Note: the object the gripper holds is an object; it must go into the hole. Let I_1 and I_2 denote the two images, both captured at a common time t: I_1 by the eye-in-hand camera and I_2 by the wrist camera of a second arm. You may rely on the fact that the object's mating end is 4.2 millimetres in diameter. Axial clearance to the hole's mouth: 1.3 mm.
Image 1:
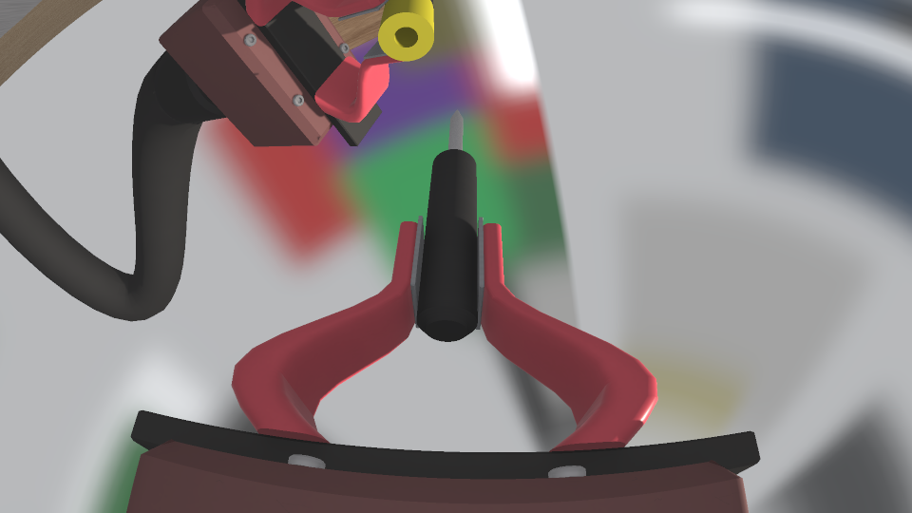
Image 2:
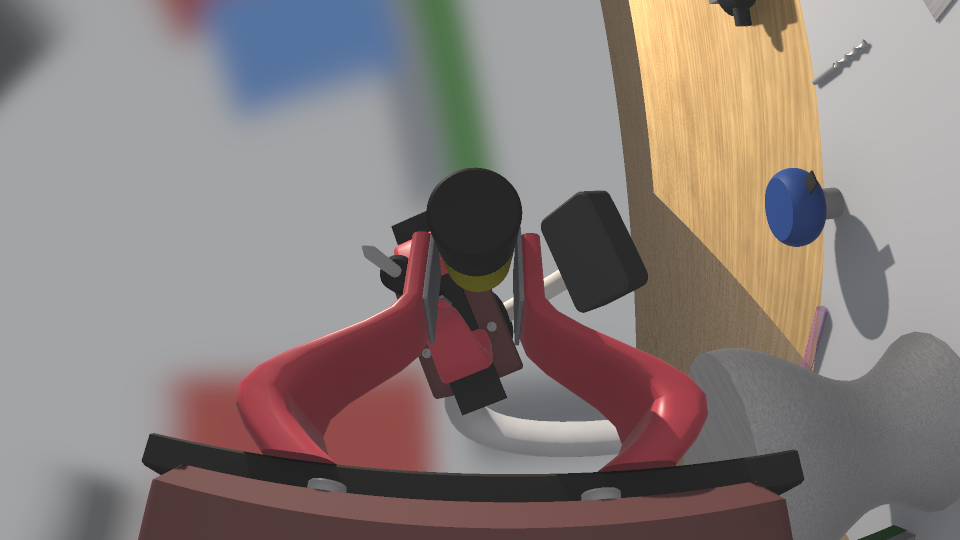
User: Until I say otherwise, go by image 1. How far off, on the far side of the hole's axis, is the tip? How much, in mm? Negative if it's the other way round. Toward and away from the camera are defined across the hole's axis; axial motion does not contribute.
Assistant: 27.3
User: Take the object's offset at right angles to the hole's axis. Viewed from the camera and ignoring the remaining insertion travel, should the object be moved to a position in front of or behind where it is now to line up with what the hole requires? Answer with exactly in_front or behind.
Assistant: in_front
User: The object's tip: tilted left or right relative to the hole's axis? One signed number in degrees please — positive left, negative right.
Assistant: -5
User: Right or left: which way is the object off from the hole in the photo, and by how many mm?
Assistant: Right, 15.6 mm
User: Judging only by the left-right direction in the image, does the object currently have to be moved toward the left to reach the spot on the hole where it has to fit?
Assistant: Yes
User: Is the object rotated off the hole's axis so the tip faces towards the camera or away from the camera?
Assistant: Away
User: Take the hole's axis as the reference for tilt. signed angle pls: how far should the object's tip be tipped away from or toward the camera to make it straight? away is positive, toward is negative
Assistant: -5°
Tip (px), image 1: [457, 110]
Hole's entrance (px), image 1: [406, 37]
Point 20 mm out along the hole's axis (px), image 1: [403, 69]
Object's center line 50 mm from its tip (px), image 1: [452, 211]
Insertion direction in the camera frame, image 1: [-0.05, -0.81, 0.59]
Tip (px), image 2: [362, 246]
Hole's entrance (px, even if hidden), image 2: [478, 259]
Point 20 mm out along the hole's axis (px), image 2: [479, 273]
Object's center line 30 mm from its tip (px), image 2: [395, 271]
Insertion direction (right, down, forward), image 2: [-0.01, -0.19, -0.98]
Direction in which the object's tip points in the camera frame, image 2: [-0.13, -0.23, -0.97]
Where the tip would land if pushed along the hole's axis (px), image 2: [361, 245]
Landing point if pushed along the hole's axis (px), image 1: [457, 108]
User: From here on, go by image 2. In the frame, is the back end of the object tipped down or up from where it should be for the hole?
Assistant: down
